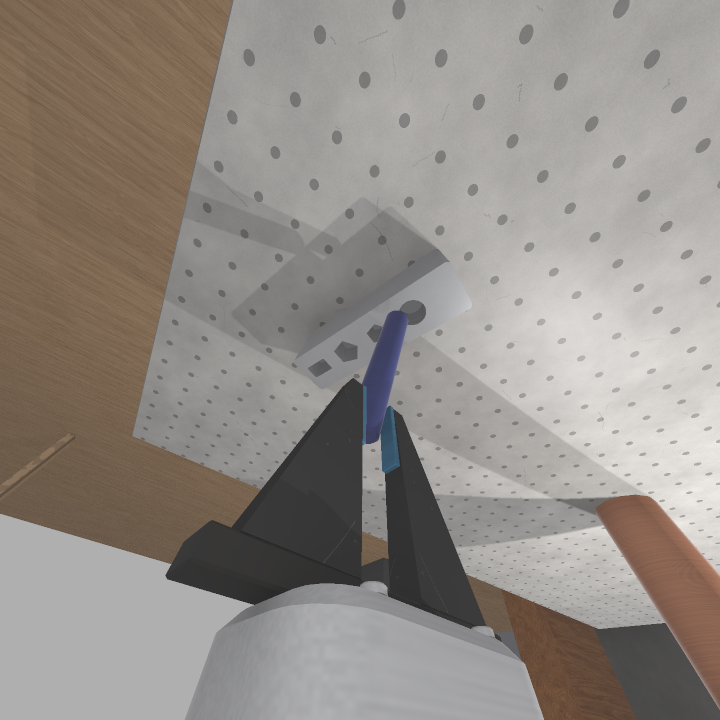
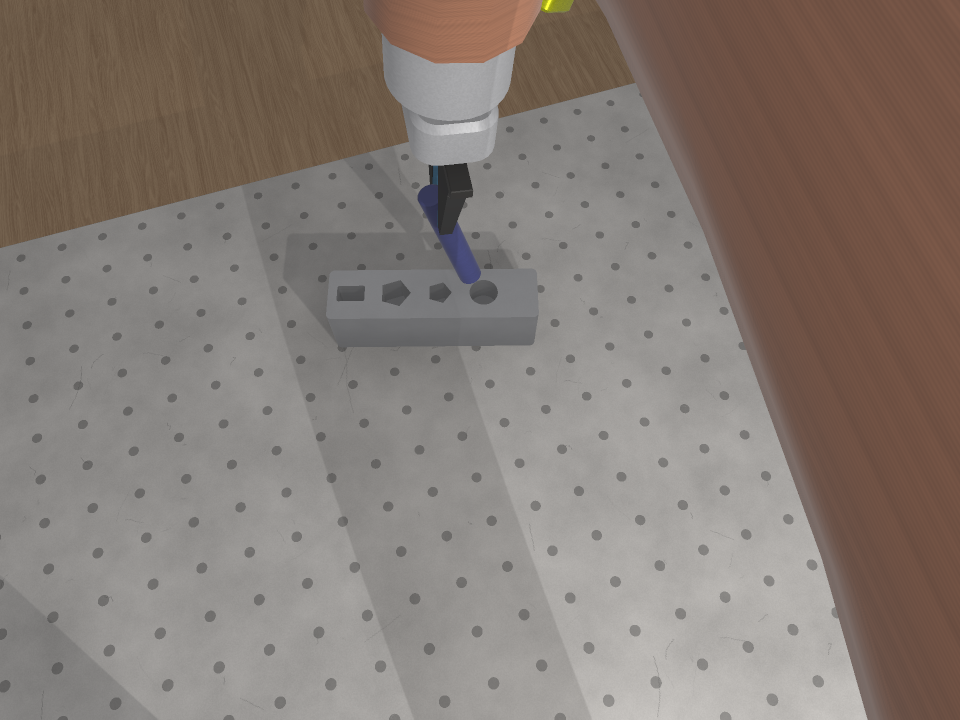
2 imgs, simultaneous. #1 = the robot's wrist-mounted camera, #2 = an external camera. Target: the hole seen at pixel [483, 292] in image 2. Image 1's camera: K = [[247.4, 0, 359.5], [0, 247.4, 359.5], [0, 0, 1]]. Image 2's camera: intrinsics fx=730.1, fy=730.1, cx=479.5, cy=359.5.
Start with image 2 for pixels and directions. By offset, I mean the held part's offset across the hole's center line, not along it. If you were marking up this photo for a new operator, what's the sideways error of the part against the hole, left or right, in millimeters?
Left, 9.2 mm
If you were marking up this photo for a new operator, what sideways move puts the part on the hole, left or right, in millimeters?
Right, 9.2 mm
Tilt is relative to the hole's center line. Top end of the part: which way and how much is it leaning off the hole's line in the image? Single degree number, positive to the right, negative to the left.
-14.0°
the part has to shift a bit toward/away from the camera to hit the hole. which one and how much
toward, 6.8 mm
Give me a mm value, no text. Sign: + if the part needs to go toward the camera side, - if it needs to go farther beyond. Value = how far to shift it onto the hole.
6.8
